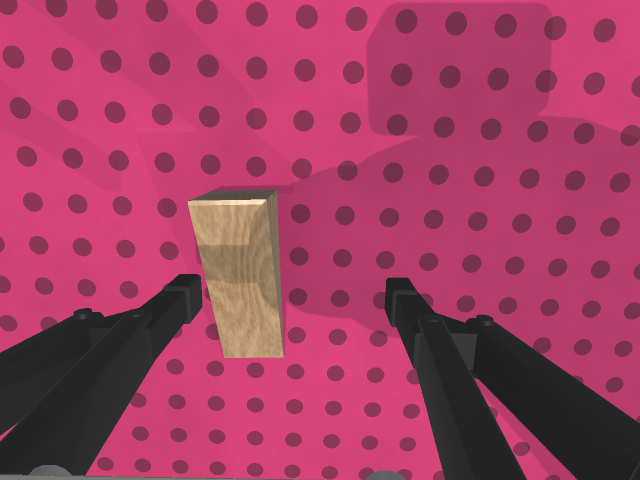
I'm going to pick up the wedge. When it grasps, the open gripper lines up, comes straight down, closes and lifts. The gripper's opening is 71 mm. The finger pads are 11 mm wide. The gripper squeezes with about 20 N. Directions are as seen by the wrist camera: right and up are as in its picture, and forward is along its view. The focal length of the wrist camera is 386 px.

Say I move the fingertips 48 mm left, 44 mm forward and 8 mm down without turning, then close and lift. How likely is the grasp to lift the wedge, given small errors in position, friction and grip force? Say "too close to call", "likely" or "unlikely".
too close to call

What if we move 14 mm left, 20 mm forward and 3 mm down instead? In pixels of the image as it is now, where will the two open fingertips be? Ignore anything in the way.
(184, 292) and (346, 294)

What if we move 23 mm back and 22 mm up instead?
(180, 233) and (397, 237)

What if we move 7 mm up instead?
(202, 272) and (385, 275)
